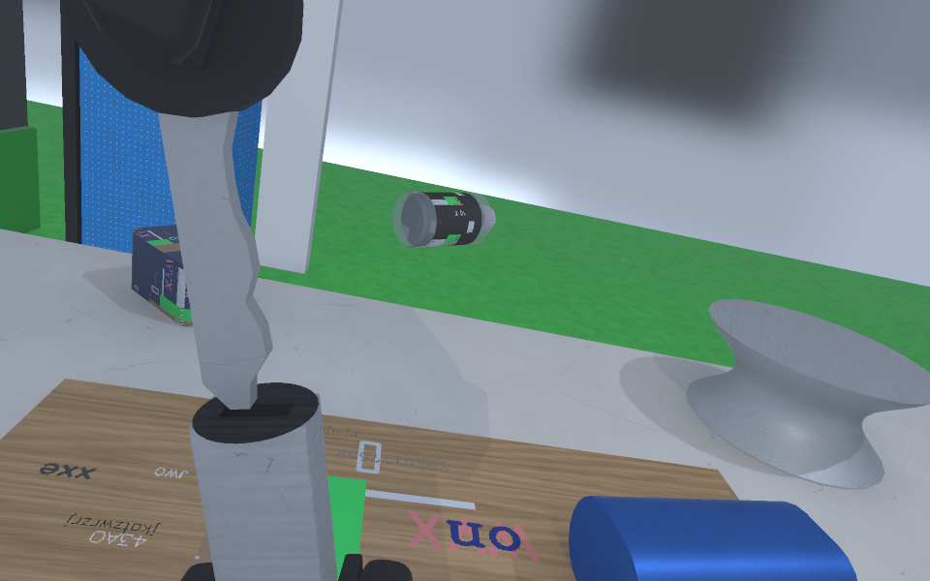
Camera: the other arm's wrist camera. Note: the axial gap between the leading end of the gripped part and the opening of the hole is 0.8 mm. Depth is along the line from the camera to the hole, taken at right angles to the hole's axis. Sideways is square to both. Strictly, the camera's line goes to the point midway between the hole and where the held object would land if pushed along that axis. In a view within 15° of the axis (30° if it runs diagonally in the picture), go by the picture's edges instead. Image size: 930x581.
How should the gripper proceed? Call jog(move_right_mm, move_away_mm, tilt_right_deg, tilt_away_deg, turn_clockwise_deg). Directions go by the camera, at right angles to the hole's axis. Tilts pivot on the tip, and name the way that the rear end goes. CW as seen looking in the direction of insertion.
jog(1.3, -0.5, 0, 0, 0)
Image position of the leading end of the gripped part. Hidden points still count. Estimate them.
(243, 403)
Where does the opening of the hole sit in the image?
(257, 410)
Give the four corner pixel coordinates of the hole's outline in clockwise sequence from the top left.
(227, 404), (294, 403), (288, 416), (217, 417)
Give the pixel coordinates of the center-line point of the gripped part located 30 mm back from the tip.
(202, 115)
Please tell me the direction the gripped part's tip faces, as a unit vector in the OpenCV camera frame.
[0.02, 0.95, 0.31]
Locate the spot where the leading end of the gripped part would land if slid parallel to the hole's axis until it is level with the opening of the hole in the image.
(244, 410)
